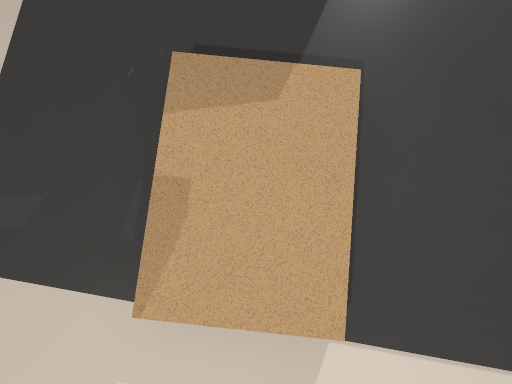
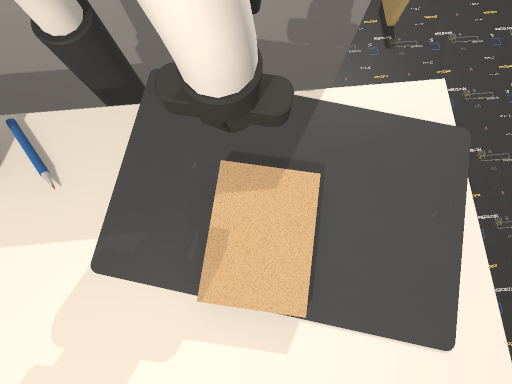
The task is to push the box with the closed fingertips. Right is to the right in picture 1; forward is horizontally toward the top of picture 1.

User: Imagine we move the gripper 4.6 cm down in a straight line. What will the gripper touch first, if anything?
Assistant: The table
